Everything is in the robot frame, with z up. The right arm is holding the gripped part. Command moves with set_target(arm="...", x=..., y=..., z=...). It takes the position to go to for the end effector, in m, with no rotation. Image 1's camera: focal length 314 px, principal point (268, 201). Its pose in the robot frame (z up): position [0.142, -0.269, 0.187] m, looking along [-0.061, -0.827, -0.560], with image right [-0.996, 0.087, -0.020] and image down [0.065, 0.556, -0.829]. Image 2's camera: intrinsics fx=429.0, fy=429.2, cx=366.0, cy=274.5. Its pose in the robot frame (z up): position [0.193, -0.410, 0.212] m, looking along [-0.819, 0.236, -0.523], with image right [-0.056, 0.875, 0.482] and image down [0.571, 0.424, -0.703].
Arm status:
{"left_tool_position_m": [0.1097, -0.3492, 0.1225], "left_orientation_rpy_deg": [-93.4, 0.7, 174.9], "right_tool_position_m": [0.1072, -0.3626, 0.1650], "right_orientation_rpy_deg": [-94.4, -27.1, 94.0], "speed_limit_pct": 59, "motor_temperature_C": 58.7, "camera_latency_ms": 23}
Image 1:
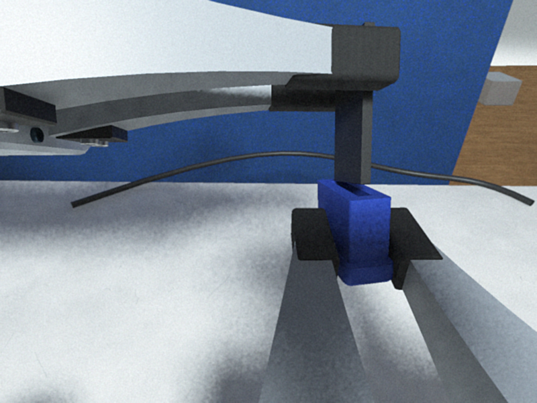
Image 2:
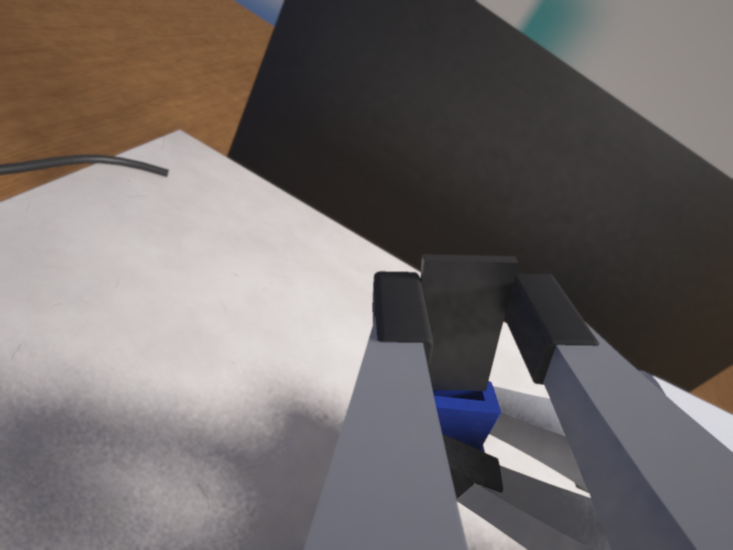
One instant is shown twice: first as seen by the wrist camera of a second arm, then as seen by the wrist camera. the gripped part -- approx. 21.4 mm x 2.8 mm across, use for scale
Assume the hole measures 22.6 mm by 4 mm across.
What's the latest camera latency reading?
23 ms
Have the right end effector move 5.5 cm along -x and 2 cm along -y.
set_target(arm="right", x=0.0522, y=-0.3826, z=0.1650)
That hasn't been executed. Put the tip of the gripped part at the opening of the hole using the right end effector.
set_target(arm="right", x=0.1074, y=-0.3622, z=0.1635)
